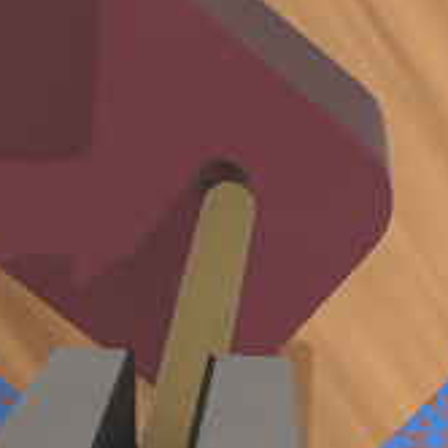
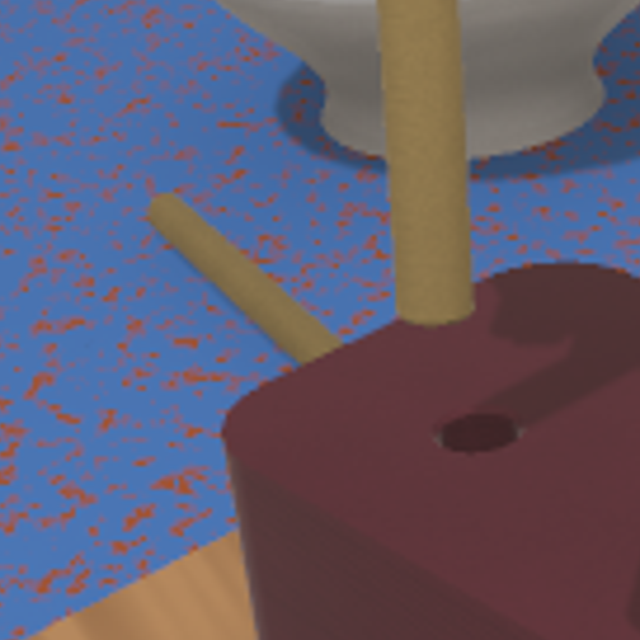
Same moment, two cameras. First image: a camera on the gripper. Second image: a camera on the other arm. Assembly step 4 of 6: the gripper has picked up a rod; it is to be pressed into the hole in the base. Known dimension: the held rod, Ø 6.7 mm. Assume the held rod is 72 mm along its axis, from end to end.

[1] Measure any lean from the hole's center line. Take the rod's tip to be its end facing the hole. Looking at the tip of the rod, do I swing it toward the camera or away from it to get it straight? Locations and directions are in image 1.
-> Away

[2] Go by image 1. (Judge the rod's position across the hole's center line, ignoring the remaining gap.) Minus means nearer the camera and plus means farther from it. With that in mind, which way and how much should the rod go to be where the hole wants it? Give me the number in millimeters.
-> +2 mm

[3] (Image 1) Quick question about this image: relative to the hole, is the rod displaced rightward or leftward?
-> It's displaced rightward.

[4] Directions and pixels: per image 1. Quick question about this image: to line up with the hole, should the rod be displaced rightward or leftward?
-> It should be displaced leftward.

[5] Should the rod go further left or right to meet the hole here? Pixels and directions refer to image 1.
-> left
